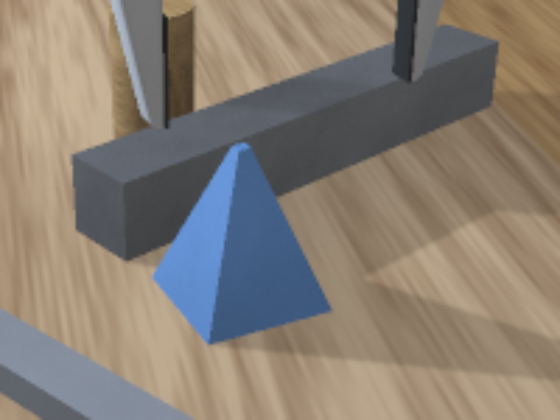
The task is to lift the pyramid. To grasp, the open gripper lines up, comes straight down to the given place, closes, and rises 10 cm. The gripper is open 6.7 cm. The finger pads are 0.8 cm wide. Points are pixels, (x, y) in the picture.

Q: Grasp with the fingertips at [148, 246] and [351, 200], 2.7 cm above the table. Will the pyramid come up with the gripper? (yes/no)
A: yes
